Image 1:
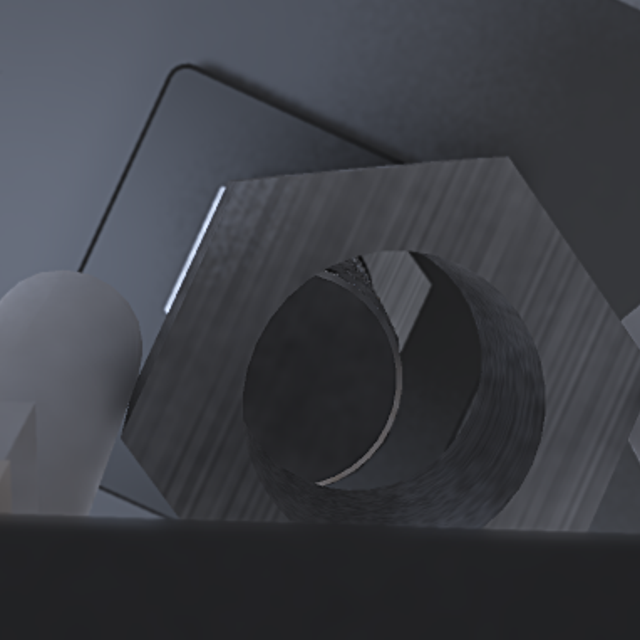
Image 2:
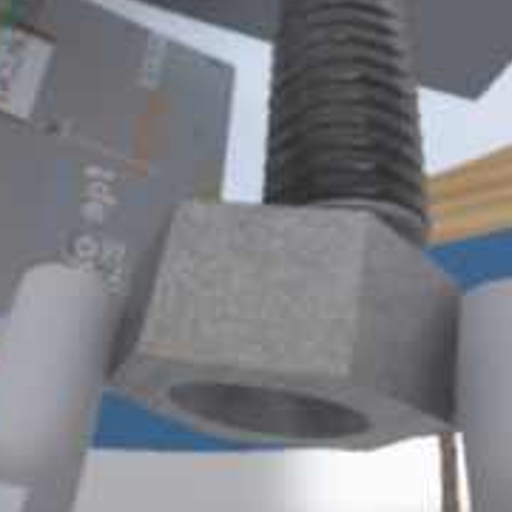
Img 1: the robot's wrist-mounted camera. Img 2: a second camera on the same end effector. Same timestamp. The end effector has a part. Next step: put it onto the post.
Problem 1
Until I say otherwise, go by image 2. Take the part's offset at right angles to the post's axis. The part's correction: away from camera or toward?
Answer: Toward the camera.

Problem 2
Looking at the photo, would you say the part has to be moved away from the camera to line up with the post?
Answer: No

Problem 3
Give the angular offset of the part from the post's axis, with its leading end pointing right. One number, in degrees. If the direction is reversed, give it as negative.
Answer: 6.4

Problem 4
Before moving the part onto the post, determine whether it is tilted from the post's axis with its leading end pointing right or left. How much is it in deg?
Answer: 6.4° right

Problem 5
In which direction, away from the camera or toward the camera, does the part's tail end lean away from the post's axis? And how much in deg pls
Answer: 0.5° away

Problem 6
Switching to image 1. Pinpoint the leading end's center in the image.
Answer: (358, 363)

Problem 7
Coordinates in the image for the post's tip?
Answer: (289, 379)

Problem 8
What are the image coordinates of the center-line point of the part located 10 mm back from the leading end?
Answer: (379, 386)

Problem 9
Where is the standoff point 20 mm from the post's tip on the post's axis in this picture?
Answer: (283, 435)

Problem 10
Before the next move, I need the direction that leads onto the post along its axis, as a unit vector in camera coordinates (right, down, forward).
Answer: [-0.02, -0.02, 1.00]

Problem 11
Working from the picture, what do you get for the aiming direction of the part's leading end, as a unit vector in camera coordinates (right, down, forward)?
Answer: [-0.13, -0.01, 0.99]

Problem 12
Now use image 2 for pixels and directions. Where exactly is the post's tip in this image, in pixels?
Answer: (345, 250)

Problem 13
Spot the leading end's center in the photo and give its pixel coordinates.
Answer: (293, 273)

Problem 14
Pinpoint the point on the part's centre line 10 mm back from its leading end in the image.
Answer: (279, 354)

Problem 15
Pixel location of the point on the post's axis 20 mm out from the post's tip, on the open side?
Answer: (344, 419)

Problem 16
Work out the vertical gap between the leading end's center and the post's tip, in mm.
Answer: 2.2

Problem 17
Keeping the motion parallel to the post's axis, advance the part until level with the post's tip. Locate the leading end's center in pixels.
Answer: (294, 256)

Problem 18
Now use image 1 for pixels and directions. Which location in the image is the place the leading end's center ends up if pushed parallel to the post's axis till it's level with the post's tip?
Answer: (357, 359)
